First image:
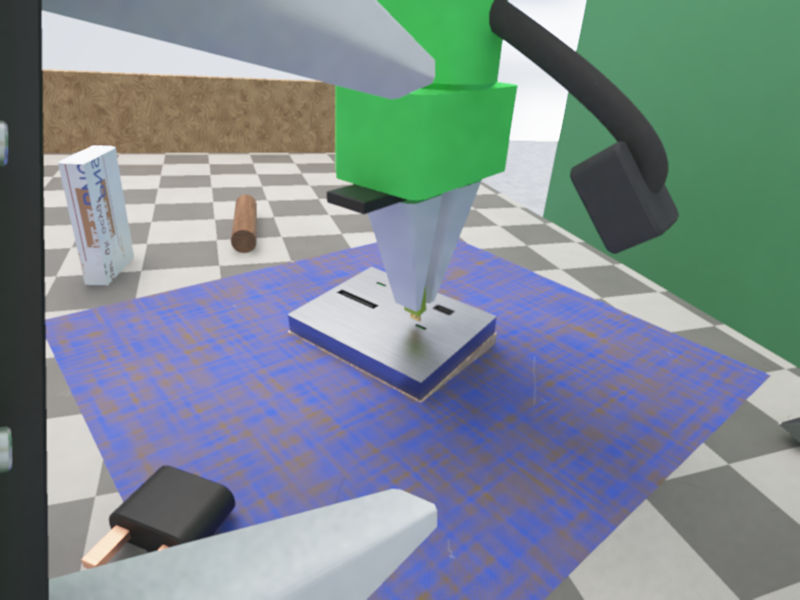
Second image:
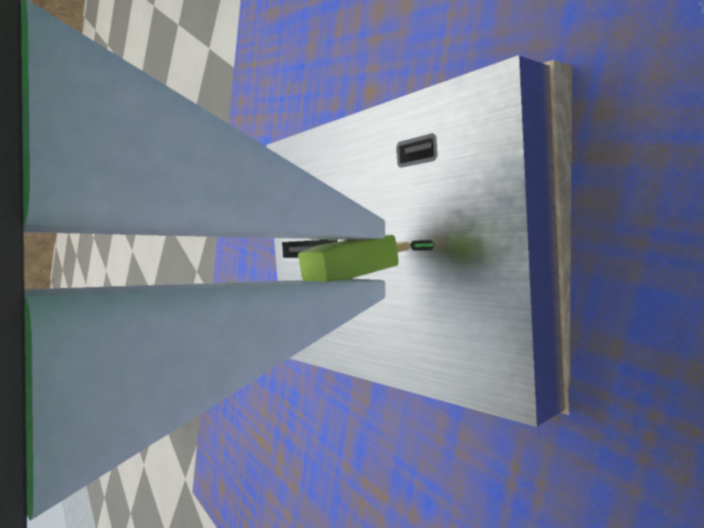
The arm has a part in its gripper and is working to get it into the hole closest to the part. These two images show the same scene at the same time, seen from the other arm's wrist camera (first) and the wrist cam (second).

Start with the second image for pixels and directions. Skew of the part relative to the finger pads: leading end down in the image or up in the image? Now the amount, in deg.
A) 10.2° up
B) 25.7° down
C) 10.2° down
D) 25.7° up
A

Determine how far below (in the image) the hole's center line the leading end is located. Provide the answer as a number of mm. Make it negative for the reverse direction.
-0.5

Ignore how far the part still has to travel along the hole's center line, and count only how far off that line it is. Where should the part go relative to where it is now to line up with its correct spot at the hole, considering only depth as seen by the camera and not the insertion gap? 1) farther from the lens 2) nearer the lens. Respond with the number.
2

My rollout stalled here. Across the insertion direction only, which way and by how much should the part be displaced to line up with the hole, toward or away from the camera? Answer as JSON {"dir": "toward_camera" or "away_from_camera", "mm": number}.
{"dir": "toward_camera", "mm": 4.4}

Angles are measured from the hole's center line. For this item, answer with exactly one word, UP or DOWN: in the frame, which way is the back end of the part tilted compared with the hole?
DOWN
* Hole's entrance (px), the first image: [420, 327]
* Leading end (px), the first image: [415, 319]
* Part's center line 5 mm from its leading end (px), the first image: [415, 312]
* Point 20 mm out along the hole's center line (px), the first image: [421, 300]
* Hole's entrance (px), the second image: [421, 245]
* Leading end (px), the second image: [399, 246]
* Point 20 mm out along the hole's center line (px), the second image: [368, 251]
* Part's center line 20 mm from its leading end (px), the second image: [345, 259]
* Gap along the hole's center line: 4.1 mm
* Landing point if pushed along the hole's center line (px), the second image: [410, 244]
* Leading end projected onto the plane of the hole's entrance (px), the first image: [415, 324]
